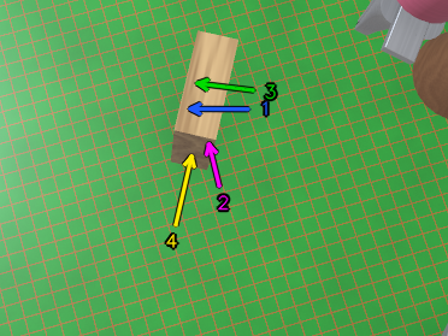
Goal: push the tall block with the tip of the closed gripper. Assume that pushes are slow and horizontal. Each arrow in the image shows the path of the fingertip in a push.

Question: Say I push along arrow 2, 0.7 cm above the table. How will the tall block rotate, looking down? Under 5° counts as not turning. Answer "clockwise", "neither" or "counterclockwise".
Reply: clockwise
